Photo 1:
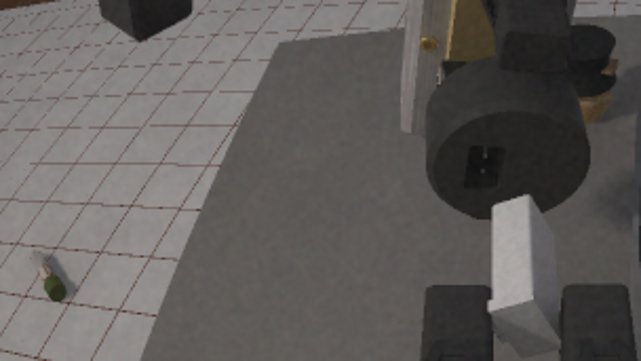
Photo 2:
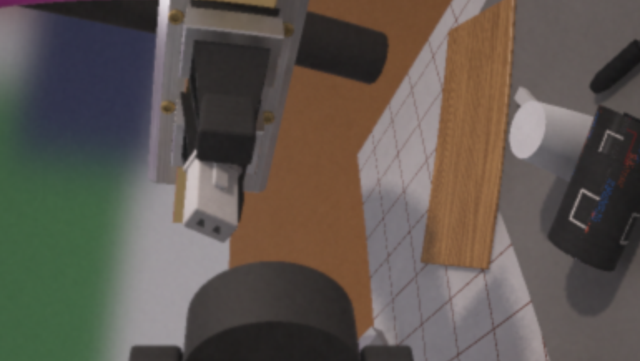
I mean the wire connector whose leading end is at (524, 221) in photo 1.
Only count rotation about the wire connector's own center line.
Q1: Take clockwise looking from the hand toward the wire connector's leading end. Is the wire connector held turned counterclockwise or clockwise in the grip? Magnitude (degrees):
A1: Counterclockwise, 24.0°
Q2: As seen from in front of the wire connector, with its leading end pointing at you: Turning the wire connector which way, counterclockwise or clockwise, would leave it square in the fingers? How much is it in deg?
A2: Counterclockwise, 24.0°
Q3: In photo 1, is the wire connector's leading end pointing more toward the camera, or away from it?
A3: Away
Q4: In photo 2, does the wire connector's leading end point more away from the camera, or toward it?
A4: Toward
